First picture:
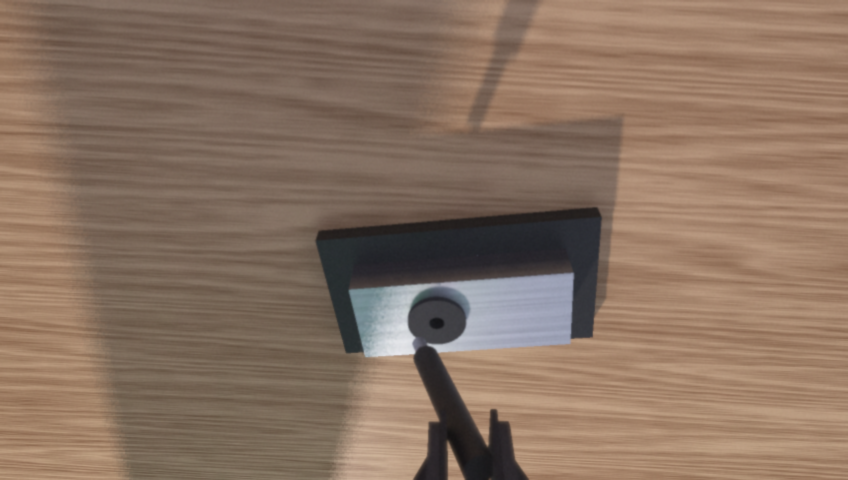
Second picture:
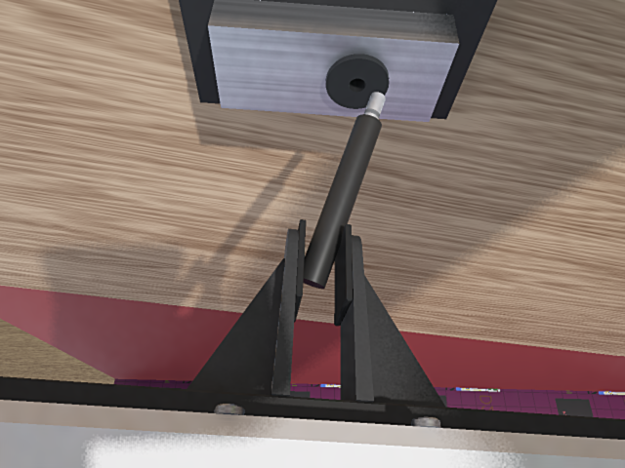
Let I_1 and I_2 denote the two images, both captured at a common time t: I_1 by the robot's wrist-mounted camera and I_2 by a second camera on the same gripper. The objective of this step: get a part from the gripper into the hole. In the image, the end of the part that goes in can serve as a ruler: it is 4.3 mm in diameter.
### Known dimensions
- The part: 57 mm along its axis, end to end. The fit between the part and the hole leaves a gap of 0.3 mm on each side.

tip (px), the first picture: [418, 342]
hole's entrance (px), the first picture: [436, 323]
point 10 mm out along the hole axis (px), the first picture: [436, 346]
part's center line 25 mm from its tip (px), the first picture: [440, 387]
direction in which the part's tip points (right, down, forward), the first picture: [-0.23, -0.31, 0.92]
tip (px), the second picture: [378, 96]
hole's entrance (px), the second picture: [357, 85]
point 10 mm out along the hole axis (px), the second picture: [357, 109]
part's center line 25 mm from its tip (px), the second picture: [350, 172]
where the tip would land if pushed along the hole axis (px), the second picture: [377, 81]
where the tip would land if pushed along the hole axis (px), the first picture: [419, 328]
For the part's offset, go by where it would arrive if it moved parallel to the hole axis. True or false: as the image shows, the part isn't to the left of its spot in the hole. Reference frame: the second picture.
True
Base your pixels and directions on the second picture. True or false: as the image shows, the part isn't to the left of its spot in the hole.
True
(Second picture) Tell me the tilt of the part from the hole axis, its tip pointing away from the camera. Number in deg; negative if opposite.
-11.0
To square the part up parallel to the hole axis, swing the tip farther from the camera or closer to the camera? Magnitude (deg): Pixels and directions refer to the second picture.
11.0 degrees farther
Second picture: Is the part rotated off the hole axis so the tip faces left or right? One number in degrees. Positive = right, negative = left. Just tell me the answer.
19.0
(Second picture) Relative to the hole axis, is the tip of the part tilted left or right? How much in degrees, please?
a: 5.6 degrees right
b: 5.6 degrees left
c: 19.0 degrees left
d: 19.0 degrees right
d
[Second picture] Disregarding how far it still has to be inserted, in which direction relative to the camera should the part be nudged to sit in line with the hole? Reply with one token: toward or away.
away
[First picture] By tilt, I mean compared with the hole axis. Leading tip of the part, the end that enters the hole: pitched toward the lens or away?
Away
